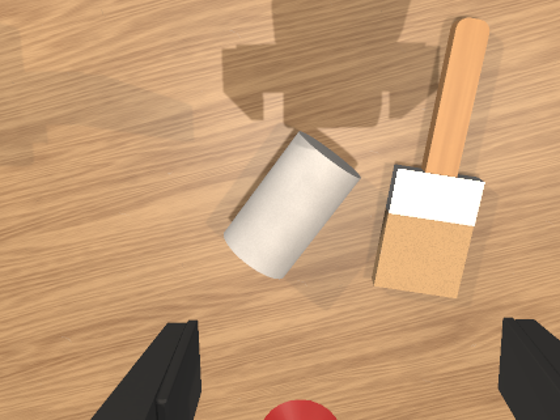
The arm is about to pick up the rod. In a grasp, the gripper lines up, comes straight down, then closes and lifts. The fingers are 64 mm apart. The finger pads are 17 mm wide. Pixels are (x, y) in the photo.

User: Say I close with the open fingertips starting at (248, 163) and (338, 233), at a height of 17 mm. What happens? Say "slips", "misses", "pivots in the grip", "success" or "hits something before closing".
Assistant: success
